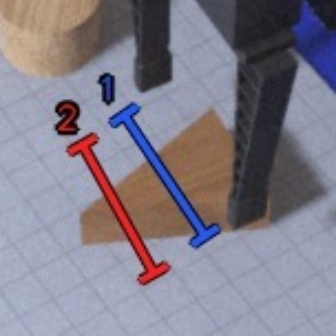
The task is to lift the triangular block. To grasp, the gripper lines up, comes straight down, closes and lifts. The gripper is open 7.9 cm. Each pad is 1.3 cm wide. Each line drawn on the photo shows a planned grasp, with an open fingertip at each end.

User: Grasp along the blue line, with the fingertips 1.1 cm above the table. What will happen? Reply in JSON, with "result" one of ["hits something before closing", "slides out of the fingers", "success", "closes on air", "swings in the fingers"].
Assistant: {"result": "success"}
